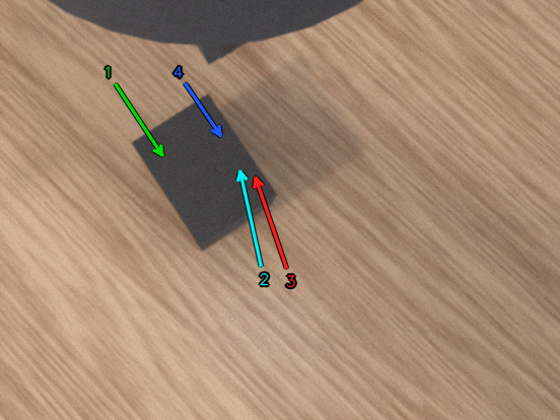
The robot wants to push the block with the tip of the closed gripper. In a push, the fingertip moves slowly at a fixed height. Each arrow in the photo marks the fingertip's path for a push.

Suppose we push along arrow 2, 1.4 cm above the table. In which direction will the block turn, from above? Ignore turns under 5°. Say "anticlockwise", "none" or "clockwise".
anticlockwise
